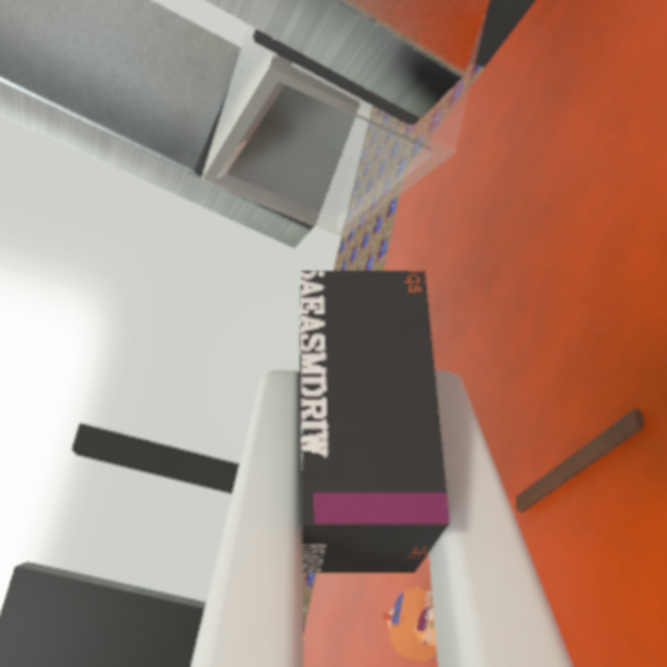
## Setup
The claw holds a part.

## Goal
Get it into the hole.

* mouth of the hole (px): (313, 168)
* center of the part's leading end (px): (355, 321)
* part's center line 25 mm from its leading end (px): (364, 530)
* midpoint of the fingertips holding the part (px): (358, 379)
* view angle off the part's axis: 59.1°
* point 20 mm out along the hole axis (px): (270, 328)
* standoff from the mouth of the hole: 15 mm
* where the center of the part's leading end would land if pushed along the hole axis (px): (383, 204)
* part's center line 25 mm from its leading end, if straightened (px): (304, 531)
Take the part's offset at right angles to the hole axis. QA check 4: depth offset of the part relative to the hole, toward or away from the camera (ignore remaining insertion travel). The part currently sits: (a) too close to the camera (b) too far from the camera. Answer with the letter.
b
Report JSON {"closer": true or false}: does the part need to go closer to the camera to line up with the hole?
{"closer": true}
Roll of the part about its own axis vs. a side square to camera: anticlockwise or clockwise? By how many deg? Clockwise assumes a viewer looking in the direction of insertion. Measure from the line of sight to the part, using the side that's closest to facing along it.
clockwise, 5.8°
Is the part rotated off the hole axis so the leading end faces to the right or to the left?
left
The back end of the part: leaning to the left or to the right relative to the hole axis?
right
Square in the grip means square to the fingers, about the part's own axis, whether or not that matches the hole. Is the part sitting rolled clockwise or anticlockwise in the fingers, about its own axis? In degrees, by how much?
0.0°
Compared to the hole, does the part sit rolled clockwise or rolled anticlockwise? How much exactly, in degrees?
anticlockwise, 22.2°
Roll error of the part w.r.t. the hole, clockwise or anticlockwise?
anticlockwise
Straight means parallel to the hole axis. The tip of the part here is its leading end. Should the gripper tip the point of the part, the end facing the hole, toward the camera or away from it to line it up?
Toward the camera
